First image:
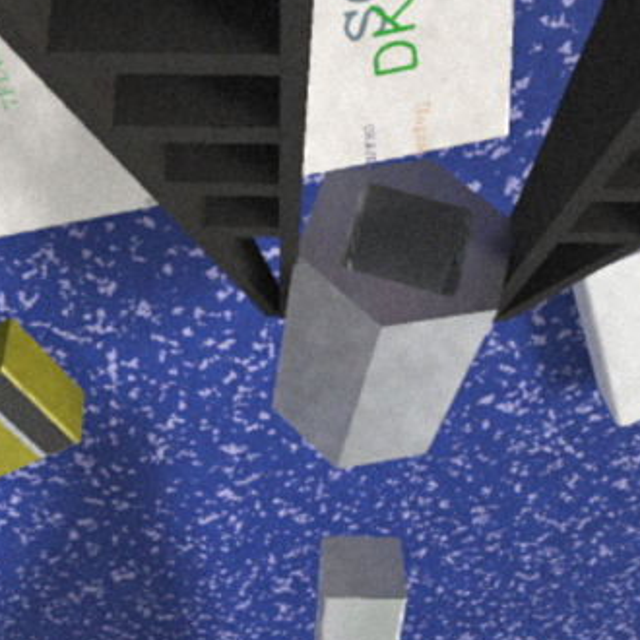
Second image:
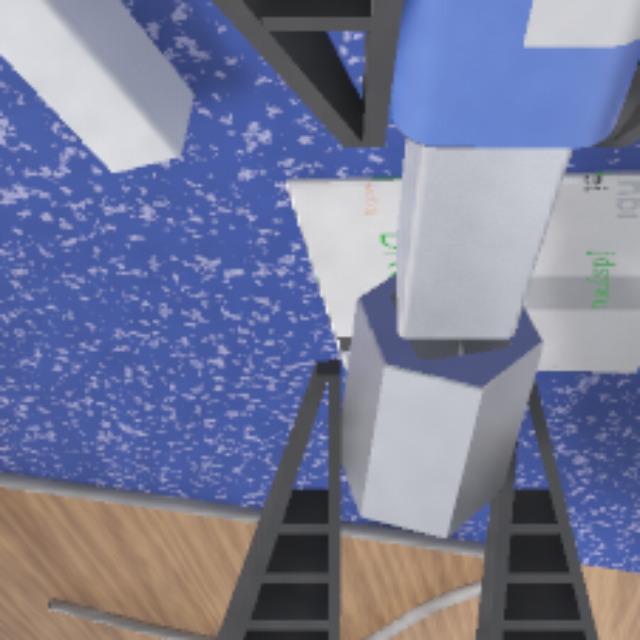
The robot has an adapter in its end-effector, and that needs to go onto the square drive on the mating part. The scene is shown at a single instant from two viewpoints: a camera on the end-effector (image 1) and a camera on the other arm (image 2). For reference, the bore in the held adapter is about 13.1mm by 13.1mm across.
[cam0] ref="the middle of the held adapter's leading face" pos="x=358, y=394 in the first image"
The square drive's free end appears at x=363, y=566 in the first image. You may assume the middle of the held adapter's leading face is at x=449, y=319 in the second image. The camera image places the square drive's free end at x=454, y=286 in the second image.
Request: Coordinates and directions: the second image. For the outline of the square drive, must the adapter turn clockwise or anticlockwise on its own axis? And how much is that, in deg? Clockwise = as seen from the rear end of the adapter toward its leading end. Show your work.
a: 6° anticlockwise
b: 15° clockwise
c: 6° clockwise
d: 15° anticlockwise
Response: Across its leading end, its midline runs from x=370, y=330 to x=527, y=308
Matched to the square drive, that would run from x=366, y=315 to x=532, y=323
So it's rolled about 15° clockwise
Final answer: d

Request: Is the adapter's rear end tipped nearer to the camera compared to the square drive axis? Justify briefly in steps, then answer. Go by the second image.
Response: Leading end at x=449, y=319
30 mm back along its center line: x=420, y=461
If it were straight, that would be at x=432, y=403
The difference has a component of 63.3 px nearer to the camera
At about 6.12 px/mm, that's 63.3 / 6.12 = 10.3 mm
Its rear end leans asin(10.3 / 30) = 20° that way, so its leading end points further from the camera
Final answer: yes

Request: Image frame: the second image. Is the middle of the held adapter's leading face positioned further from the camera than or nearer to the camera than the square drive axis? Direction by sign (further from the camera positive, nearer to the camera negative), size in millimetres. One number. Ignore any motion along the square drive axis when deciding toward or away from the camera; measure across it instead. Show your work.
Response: The second image: leading end at x=449, y=319, square drive at x=454, y=286
The first image: leading end at x=358, y=394, square drive at x=363, y=566
Let g be the gap along the axis, d the offset away from the second image's camera, and s the offset to the right in the second image
s ≈ 0.3 mm
In the second image it looks 4.5 mm out along the axis: 0.47 g - 0.88 d = 4.5
In the first image it looks 24.1 mm out along the axis: 0.66 g + 0.7 d - 0.27 s = 24.1
Solving: g = 26.9 mm, d = 9.2 mm
Final answer: 9.2

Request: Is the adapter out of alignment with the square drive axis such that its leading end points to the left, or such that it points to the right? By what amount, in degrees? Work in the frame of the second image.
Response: 0°
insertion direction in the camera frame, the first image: [0.00, 0.74, 0.68]
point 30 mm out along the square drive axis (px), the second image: x=433, y=390
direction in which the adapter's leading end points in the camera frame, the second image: [0.08, -0.69, -0.72]
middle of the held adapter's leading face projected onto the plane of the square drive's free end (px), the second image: x=470, y=215
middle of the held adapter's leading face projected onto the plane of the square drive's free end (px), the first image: x=346, y=524

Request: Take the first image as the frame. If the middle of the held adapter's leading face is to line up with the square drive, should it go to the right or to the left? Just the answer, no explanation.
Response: right
